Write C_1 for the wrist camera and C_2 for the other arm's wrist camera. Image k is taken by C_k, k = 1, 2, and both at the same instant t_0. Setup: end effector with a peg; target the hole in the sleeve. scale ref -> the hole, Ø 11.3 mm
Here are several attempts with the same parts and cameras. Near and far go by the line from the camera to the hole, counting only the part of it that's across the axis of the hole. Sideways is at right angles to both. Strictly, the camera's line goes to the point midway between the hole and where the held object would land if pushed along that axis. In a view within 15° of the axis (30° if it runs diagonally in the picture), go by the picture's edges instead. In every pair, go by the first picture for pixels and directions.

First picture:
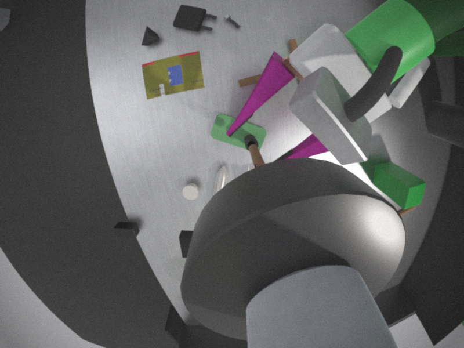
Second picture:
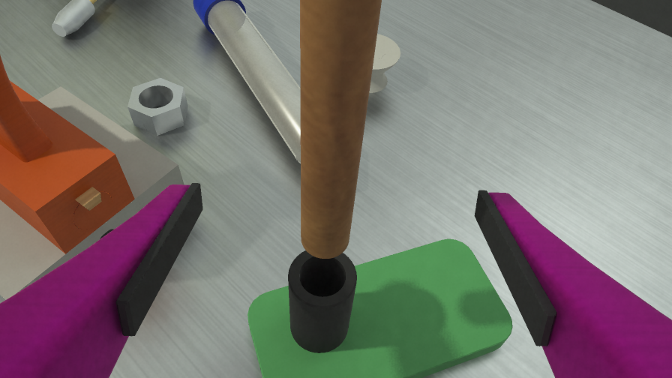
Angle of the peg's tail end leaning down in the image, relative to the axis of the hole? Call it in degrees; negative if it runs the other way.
0
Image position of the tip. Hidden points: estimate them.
(253, 148)
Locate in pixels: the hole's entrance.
(251, 145)
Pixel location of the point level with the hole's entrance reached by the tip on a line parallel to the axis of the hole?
(251, 145)
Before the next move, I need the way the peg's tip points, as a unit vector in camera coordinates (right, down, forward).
[0.01, -0.38, 0.92]

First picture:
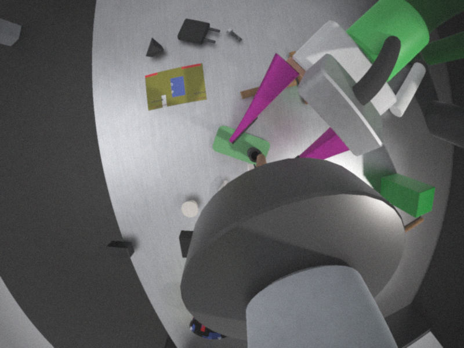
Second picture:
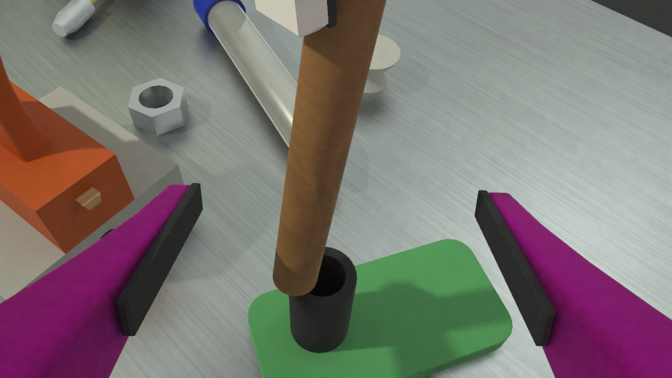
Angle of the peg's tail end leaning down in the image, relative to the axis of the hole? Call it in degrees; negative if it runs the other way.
0
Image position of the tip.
(261, 158)
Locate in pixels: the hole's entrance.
(255, 155)
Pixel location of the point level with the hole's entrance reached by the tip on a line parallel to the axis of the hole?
(260, 157)
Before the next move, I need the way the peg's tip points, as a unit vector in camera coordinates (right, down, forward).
[0.14, -0.22, 0.97]

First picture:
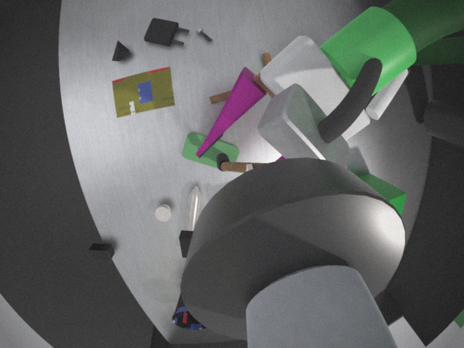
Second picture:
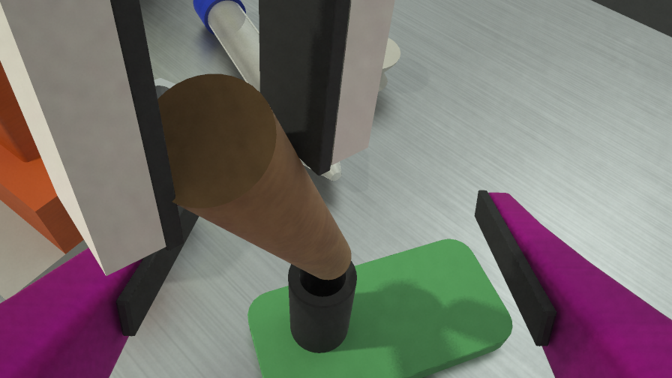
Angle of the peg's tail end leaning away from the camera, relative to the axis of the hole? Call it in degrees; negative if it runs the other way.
-8
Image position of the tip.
(224, 166)
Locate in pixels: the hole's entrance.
(223, 164)
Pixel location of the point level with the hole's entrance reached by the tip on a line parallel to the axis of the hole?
(224, 163)
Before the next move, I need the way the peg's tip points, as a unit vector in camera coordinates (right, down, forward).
[-0.46, -0.07, 0.88]

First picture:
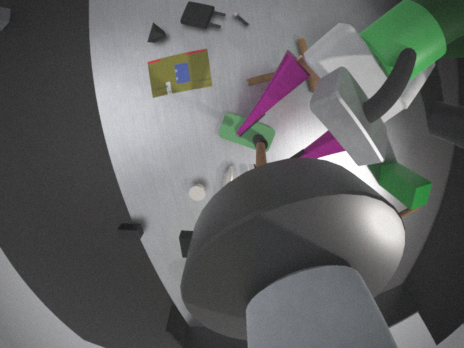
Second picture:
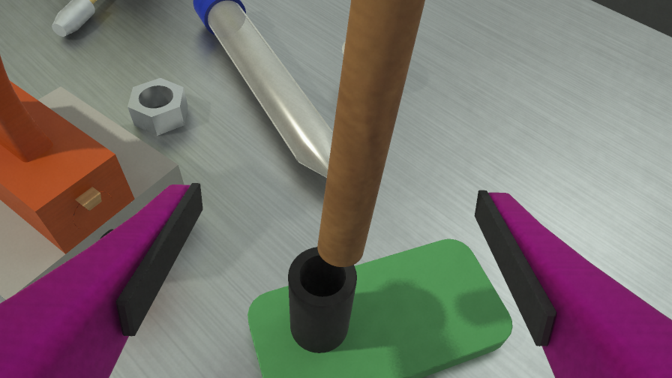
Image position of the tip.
(260, 145)
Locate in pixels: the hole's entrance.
(261, 145)
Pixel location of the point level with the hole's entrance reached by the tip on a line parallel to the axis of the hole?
(259, 143)
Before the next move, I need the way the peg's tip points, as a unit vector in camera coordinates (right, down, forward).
[0.12, -0.43, 0.90]

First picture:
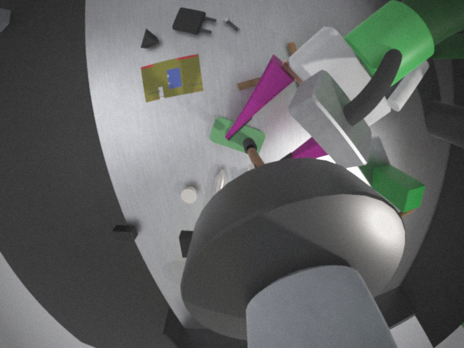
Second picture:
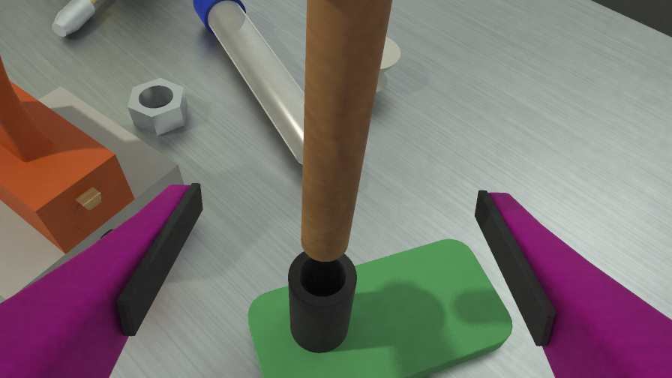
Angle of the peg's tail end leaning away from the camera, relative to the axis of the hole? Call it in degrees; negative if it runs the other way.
-2
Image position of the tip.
(251, 152)
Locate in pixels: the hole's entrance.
(250, 148)
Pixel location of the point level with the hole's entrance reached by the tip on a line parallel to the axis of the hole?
(250, 148)
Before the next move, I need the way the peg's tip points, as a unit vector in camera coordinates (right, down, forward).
[-0.02, -0.33, 0.95]

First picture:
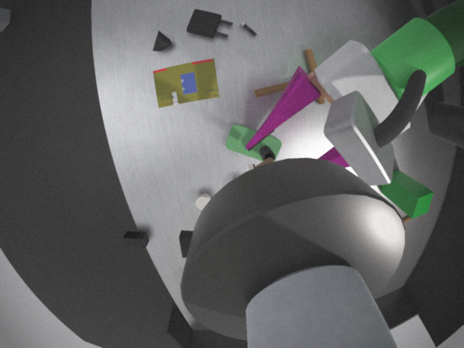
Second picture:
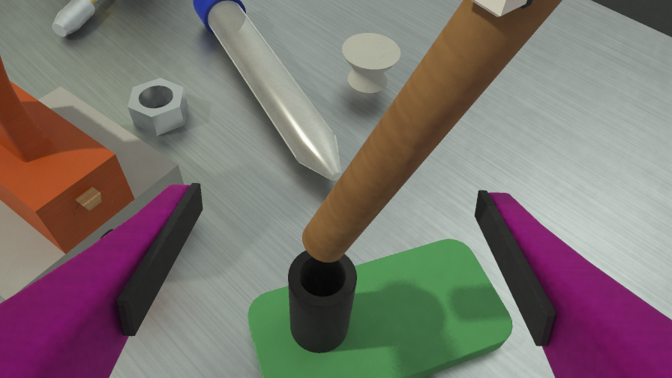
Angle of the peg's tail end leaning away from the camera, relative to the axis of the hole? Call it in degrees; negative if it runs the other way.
-19
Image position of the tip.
(269, 161)
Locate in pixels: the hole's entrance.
(268, 157)
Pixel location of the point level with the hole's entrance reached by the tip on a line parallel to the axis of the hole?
(267, 158)
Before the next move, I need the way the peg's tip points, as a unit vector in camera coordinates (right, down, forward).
[0.28, -0.16, 0.95]
